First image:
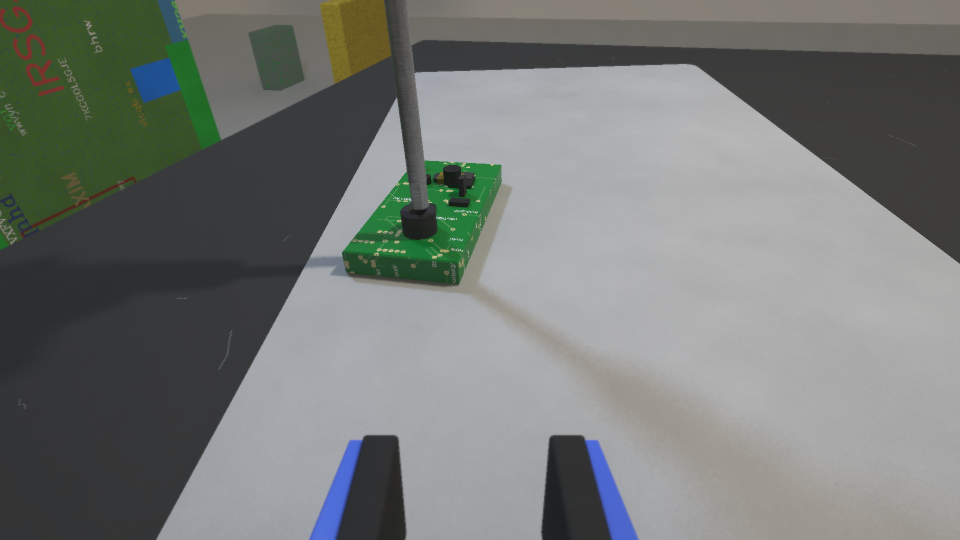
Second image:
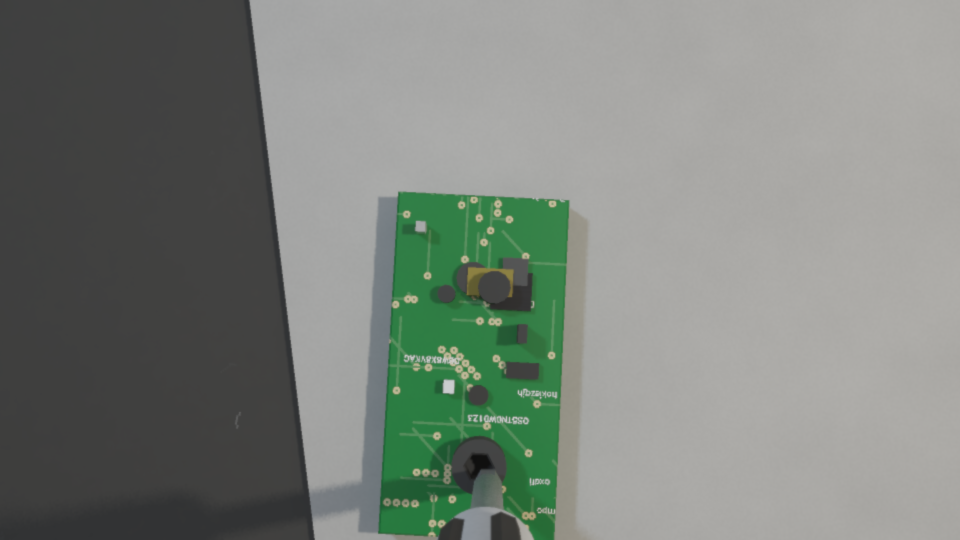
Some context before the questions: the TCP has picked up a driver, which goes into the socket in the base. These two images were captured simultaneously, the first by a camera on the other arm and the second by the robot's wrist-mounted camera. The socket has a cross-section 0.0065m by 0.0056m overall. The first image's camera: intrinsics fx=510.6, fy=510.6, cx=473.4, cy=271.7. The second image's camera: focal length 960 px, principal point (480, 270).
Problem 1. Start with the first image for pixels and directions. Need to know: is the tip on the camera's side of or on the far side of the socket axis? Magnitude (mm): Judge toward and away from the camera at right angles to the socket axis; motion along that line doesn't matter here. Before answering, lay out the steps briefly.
Tip at (420, 206), socket at (417, 210)
Gap along the axis ≈ 2.9 mm
Pushed straight in, it lands at (421, 214)
Its miss has a component of 4.3 px towards the camera
Scale that way ≈ 1.33 px/mm
Offset = 4.3 / 1.33 = 3.2 mm
Answer: 3.2 mm to the camera's side

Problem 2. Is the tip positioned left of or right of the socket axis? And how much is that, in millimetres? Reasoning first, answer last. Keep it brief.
Tip at (420, 206), socket at (417, 210)
Gap along the axis ≈ 2.9 mm
Pushed straight in, it lands at (421, 214)
Its miss has a component of 3.0 px right
Scale that way ≈ 2.84 px/mm
Offset = 3.0 / 2.84 = 1.1 mm
Answer: 1.1 mm right

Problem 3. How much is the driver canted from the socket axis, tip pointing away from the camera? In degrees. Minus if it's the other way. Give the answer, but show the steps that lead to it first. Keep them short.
If it were straight, the driver would be seen about 63° from end-on
It's seen about 63° from end-on
Its back end leans 63 - 63 = 0°
Answer: 0

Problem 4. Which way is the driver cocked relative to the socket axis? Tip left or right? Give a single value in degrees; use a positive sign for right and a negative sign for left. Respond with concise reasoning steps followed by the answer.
Tip at (420, 206)
50 mm back along its center line: (401, 53)
If it were straight, that would be at (403, 53)
The difference has a component of 2.1 px left
At about 3.45 px/mm, that's 2.1 / 3.45 = 0.6 mm
Its back end leans asin(0.6 / 50) = 1° that way, so its tip points right
Answer: 1

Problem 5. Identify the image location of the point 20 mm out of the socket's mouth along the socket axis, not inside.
(411, 157)

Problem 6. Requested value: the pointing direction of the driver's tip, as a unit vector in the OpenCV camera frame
[0.05, 0.82, 0.57]

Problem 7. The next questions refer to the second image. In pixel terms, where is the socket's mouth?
(478, 467)

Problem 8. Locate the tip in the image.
(487, 481)

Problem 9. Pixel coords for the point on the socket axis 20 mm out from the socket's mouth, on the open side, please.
(478, 479)

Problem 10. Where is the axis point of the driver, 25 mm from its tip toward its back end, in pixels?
(487, 499)

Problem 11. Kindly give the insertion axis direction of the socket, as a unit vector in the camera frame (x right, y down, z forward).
[0.00, 0.08, 1.00]

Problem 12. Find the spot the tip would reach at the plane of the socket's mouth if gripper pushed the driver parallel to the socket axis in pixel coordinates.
(487, 479)

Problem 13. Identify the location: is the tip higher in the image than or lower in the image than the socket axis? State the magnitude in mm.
2.8 mm lower

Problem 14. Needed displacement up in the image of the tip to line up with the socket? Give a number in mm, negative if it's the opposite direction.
2.8
